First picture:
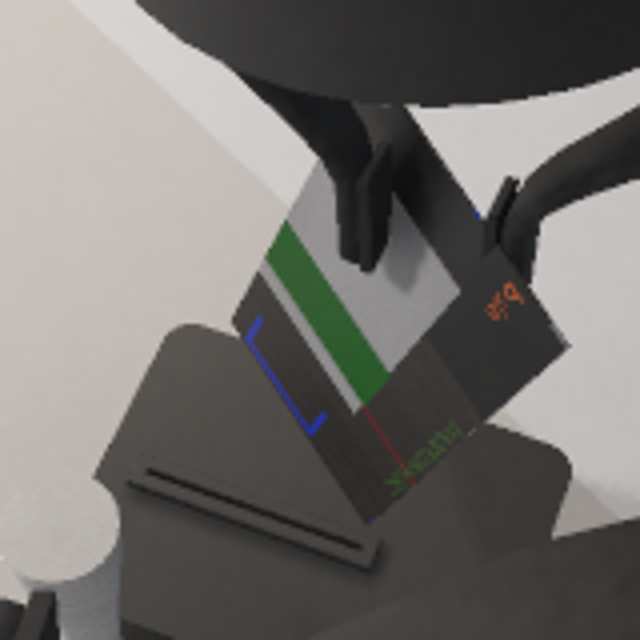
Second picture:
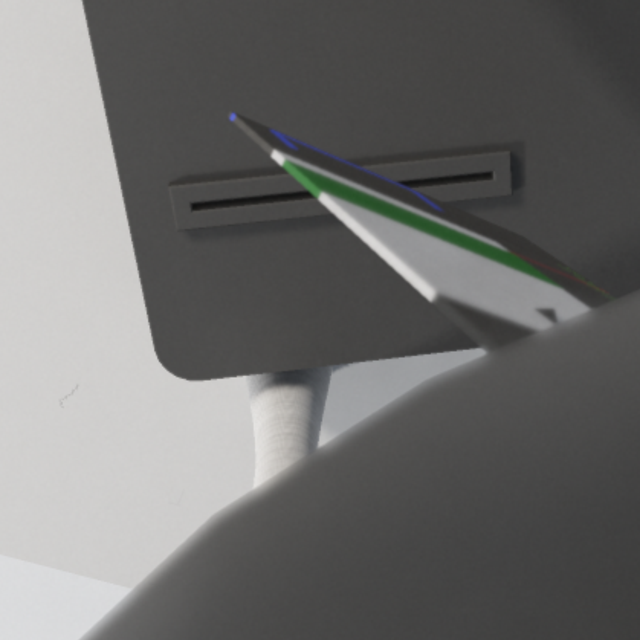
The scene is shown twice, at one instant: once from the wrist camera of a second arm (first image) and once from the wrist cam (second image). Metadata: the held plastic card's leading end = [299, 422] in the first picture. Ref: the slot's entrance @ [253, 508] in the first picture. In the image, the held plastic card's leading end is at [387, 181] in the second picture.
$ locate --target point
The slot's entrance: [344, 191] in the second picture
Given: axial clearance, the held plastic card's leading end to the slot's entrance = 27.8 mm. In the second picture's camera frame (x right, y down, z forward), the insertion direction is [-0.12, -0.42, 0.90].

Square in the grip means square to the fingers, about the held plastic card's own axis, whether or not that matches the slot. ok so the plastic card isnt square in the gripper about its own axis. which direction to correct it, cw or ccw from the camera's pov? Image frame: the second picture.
ccw
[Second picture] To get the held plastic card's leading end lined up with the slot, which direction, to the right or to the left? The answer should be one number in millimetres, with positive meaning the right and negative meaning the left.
-7.3
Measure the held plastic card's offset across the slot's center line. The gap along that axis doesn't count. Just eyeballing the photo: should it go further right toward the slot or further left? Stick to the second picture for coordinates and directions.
It should go further left.
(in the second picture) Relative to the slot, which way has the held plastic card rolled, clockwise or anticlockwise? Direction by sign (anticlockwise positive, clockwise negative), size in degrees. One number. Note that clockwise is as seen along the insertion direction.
-33
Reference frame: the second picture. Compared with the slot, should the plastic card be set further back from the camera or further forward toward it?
Further back
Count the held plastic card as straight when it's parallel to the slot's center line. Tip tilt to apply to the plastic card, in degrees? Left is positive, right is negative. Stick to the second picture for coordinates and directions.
-17°
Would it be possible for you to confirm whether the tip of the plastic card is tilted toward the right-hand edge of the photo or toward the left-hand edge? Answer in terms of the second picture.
It is tilted toward the left-hand edge.
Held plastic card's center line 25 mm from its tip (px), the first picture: [337, 373]
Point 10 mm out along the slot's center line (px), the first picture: [253, 488]
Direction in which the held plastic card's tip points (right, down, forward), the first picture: [-0.27, 0.25, 0.93]
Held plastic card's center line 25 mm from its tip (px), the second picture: [455, 231]
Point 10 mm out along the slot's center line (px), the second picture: [346, 209]
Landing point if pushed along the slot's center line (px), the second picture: [376, 134]
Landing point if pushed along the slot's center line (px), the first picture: [294, 483]
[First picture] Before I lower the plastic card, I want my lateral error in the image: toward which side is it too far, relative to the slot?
The right.
